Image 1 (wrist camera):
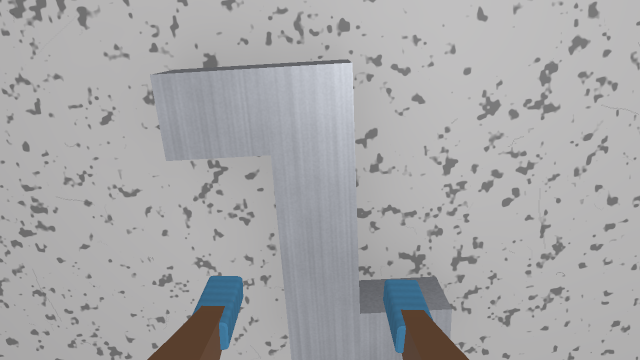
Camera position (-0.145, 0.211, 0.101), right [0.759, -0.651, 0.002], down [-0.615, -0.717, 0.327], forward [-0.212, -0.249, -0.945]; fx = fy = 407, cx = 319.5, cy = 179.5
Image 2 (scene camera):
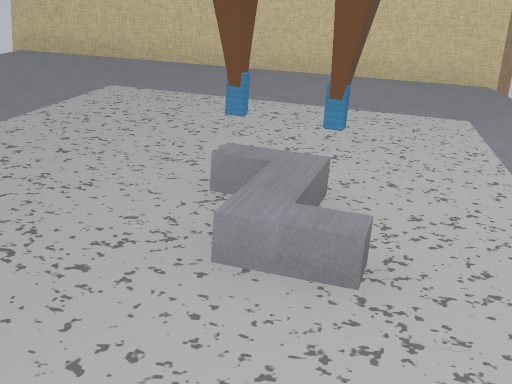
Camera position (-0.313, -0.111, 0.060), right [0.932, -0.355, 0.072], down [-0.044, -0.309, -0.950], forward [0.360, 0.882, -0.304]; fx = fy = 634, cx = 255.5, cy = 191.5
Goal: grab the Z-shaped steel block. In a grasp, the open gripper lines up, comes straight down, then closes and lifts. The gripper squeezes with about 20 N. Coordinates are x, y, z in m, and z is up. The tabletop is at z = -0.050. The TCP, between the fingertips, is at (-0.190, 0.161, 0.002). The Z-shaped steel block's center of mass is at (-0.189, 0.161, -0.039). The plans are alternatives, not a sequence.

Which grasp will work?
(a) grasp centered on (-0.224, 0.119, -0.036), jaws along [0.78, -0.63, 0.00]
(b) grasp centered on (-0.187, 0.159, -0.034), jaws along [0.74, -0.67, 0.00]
(b)

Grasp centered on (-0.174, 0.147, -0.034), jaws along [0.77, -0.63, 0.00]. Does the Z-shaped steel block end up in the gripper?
No.

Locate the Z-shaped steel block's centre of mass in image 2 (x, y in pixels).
(279, 201)

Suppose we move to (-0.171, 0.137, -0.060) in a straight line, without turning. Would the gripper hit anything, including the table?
Yes

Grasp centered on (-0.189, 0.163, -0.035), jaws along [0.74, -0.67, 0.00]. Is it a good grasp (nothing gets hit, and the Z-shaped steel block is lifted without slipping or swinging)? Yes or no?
Yes

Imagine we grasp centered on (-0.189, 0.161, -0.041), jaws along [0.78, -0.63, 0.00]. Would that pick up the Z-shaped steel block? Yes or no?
Yes
